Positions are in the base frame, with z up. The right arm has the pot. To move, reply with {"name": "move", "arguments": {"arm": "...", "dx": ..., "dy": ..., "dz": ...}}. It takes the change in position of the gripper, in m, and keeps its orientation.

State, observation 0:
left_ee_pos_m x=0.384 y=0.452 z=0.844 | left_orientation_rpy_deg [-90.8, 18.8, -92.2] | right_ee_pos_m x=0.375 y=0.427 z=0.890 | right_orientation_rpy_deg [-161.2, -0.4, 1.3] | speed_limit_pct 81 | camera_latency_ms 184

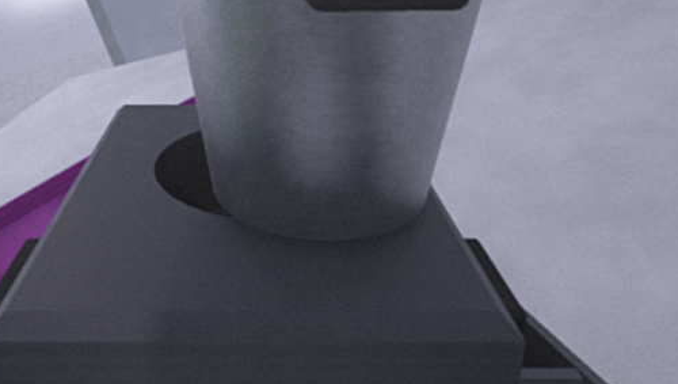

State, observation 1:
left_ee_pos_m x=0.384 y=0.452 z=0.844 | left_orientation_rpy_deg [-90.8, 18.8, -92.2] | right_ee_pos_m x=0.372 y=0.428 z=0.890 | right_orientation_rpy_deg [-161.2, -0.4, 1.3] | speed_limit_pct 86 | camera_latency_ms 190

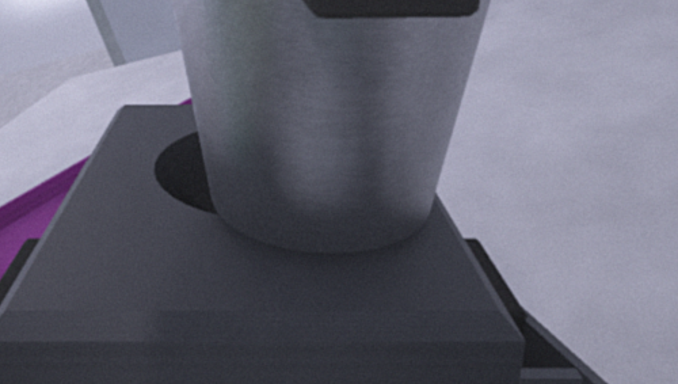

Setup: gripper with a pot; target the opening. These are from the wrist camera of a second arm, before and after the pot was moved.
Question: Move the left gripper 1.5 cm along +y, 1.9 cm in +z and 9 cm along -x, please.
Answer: {"name": "move", "arguments": {"arm": "left", "dx": -0.090, "dy": 0.015, "dz": 0.019}}
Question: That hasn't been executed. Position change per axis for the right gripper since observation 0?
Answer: x=-0.003 y=0.001 z=0.000
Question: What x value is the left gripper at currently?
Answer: 0.384
